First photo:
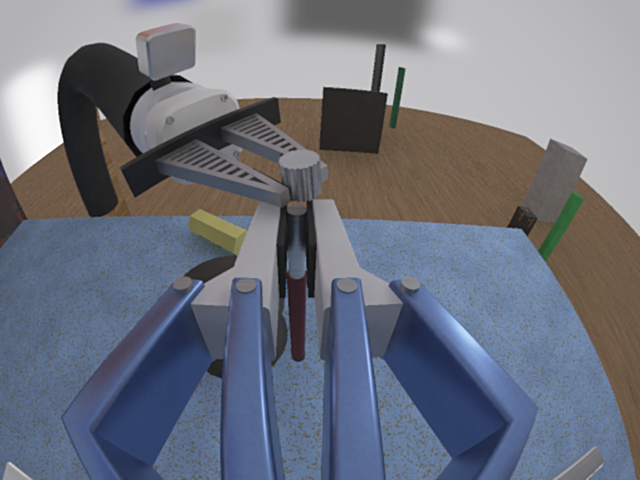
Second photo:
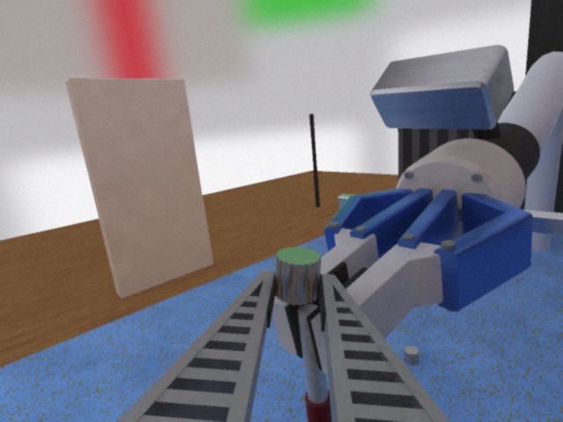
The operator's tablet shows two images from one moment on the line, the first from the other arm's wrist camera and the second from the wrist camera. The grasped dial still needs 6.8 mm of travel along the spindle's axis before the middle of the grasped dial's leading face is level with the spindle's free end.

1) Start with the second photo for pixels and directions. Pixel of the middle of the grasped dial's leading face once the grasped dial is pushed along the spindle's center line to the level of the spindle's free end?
(298, 311)
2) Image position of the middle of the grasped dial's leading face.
(296, 293)
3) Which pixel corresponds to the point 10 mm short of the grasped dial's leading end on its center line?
(297, 265)
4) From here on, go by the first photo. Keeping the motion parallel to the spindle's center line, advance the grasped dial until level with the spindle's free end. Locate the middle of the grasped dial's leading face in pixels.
(302, 205)
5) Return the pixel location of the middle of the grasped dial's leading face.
(302, 190)
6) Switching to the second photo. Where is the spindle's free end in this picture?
(308, 310)
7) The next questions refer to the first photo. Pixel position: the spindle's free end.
(296, 209)
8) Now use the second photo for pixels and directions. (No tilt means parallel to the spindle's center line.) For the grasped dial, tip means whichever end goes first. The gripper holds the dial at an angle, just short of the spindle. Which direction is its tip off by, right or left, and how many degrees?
Left, 8 degrees
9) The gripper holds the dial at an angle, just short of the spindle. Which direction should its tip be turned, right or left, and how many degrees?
Right, 8 degrees
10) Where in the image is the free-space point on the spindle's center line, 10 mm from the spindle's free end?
(305, 282)
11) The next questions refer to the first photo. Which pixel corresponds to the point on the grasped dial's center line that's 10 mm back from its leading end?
(299, 167)
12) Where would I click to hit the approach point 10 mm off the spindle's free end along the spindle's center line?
(297, 186)
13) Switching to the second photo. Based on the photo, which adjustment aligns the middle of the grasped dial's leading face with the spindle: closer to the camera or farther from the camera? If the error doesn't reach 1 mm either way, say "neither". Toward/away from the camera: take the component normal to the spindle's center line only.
neither
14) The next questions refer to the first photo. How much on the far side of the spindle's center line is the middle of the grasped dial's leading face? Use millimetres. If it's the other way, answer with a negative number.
2.7
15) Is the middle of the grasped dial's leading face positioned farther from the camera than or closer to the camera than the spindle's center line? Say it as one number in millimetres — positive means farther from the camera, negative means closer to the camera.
2.7
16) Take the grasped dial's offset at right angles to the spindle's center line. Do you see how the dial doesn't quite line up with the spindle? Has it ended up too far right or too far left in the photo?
It's ended up too far right.
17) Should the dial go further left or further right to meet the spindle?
left
